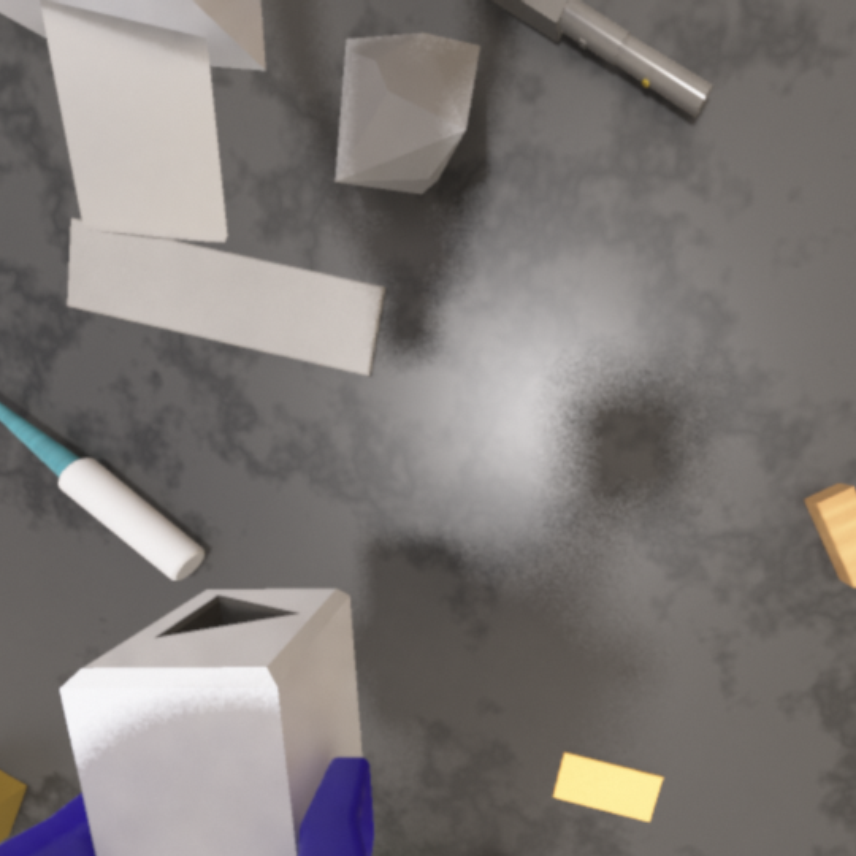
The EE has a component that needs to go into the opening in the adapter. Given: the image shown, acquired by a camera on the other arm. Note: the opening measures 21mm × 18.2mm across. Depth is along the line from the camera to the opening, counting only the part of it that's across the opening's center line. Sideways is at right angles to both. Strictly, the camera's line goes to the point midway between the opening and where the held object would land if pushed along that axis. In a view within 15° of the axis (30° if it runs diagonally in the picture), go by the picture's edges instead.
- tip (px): (156, 237)
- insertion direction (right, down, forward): [0.01, 0.96, 0.26]
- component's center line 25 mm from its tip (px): (124, 20)
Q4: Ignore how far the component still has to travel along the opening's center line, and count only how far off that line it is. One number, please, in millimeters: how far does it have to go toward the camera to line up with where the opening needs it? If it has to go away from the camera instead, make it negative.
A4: -5.2 mm
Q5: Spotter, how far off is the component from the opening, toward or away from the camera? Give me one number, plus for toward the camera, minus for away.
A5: +5.2 mm
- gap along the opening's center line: 61.2 mm
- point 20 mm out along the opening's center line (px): (211, 506)
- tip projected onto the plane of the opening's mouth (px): (211, 625)
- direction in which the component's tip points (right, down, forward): [-0.06, 0.90, 0.42]
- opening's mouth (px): (226, 614)
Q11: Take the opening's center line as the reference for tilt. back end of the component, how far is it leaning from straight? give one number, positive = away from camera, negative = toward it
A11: -11°
